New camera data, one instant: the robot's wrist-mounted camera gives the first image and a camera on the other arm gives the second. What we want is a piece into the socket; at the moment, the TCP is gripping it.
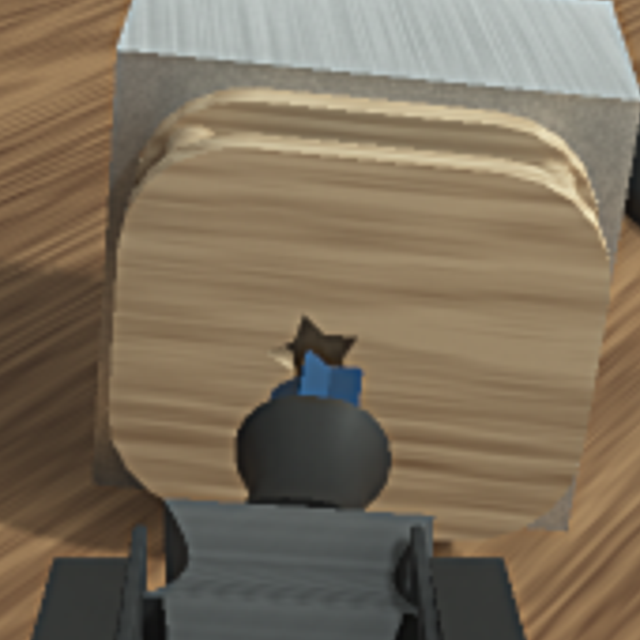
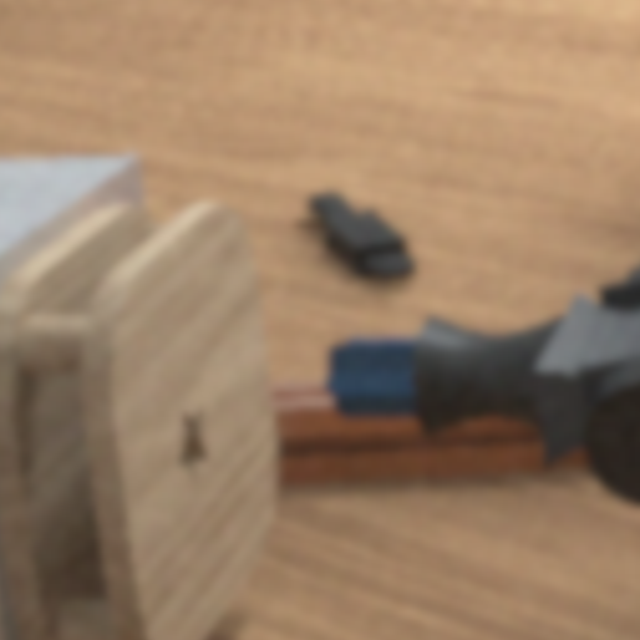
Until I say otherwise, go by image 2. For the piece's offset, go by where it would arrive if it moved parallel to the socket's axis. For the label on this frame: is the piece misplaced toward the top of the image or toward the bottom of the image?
Top
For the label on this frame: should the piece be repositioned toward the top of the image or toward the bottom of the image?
Bottom
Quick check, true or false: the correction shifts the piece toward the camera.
False
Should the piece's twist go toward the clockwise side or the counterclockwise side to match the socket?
clockwise
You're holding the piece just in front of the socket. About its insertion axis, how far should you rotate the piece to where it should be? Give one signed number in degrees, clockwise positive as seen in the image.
+5°
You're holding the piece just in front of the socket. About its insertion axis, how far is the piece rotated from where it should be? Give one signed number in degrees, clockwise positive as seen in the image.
-5°
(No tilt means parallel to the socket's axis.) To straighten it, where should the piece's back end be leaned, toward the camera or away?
It should be leaned away from the camera.
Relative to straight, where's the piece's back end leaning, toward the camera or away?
It's leaning toward the camera.
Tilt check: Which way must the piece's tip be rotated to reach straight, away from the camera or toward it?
The tip must be rotated 3° toward the camera.
